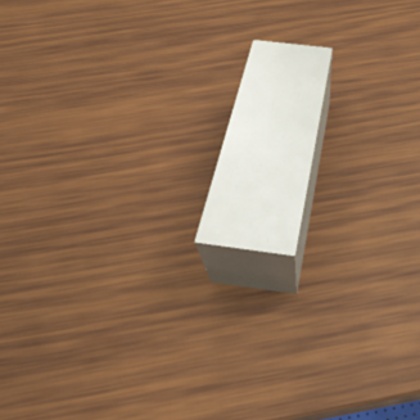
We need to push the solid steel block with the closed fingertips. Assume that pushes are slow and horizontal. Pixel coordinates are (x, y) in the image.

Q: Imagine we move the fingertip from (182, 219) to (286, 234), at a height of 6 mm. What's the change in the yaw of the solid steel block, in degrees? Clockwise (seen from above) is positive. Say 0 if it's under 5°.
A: -36
